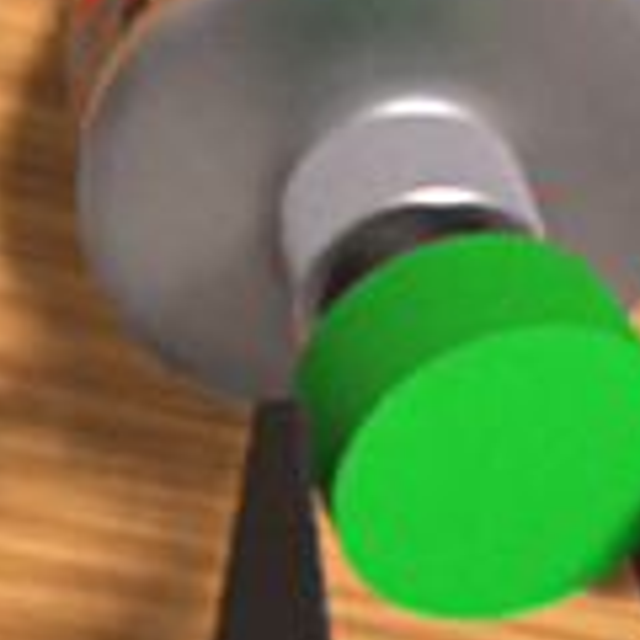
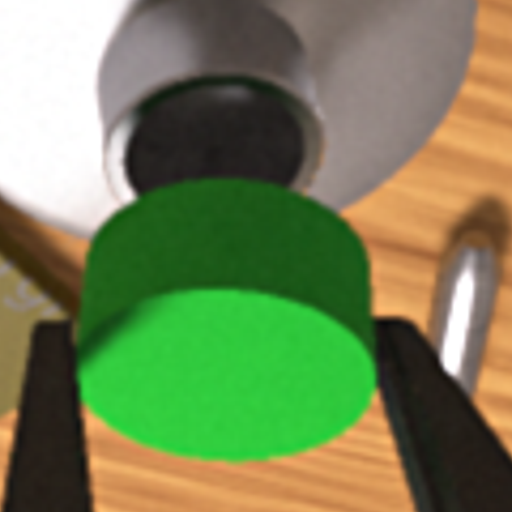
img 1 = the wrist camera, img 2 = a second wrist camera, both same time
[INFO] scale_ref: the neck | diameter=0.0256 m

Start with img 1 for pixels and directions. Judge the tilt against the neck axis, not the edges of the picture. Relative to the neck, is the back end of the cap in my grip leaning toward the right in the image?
Yes
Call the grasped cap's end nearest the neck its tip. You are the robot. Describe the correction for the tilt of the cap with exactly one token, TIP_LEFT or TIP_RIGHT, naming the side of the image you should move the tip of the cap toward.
TIP_RIGHT
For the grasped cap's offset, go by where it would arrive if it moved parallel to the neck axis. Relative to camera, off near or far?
Near
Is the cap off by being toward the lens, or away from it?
Toward the lens, 3.3 mm.
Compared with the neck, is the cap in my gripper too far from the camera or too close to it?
It's too close to the camera.
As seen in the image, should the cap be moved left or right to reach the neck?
Left
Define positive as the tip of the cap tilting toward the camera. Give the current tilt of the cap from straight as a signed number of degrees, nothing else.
-3.9
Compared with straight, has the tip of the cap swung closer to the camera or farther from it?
farther
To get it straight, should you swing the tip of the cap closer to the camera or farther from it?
closer
